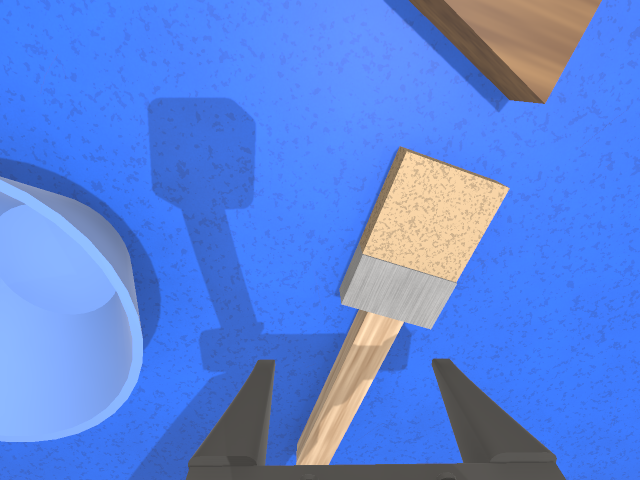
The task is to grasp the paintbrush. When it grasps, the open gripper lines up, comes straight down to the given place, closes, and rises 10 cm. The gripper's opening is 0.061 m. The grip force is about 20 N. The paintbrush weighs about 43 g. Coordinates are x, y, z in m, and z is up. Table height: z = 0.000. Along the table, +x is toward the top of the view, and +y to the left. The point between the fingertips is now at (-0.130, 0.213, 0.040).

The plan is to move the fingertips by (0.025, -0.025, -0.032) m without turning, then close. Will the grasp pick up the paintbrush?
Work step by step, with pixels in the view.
Open fingertips: (335, 265) and (473, 265)
Their height above the table: 0.008 m
Way in: clear.
The fingers overlap it by 0.005 m from their tips.
Width at the pads: 0.047 m
Once gripped, the pads press on it about 20° from head-on.
Weight: about 43 g
Center of mass: (381, 314), 0.029 m horizontally from the middle of where it's gripped
The pads can hold that.
Answer: Yes

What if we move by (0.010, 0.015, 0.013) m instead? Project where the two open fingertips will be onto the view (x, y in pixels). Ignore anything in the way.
(224, 368) and (402, 367)

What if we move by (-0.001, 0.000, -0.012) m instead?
(277, 344) and (423, 343)

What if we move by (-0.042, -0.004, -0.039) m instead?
(294, 371) and (408, 370)

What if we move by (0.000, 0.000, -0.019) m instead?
(279, 331) and (418, 331)

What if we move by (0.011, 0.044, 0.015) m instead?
(136, 371) and (319, 370)

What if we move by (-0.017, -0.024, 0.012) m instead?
(337, 421) and (498, 419)

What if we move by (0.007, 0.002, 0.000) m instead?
(268, 349) and (428, 348)
